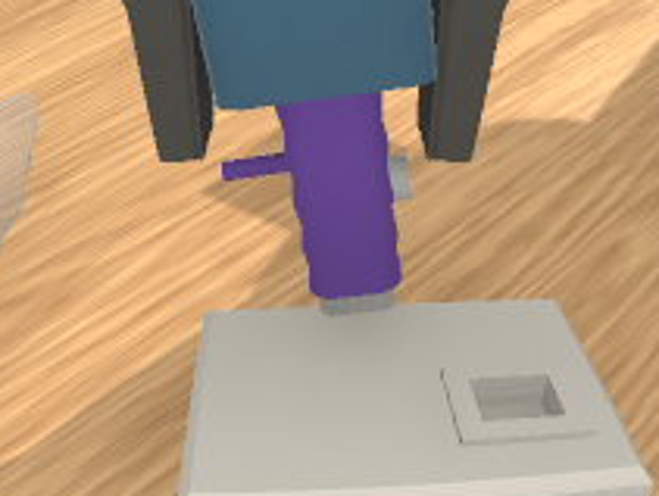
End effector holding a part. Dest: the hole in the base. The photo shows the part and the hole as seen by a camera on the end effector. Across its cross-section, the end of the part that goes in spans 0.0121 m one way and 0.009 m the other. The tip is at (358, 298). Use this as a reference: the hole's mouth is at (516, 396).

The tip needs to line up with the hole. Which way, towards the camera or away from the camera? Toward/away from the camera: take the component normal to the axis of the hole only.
towards
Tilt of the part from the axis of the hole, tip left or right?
right
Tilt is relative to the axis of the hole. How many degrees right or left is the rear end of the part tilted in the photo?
7° left.
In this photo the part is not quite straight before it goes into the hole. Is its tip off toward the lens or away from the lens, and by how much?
Away from the lens, 6°
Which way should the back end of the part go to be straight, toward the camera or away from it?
Away from the camera, by 6°.
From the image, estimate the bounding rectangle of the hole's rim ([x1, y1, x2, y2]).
[468, 374, 566, 421]
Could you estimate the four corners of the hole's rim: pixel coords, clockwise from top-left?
(468, 378), (547, 374), (566, 415), (481, 421)
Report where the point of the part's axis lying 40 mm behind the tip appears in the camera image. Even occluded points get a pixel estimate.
(324, 69)
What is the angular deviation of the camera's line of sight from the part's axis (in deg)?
53 deg
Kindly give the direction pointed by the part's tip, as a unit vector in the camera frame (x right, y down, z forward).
[0.15, 0.77, 0.62]
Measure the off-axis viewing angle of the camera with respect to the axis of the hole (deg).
51 deg
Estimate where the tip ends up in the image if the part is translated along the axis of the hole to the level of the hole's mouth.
(358, 304)
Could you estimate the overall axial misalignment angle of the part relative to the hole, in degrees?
9 deg
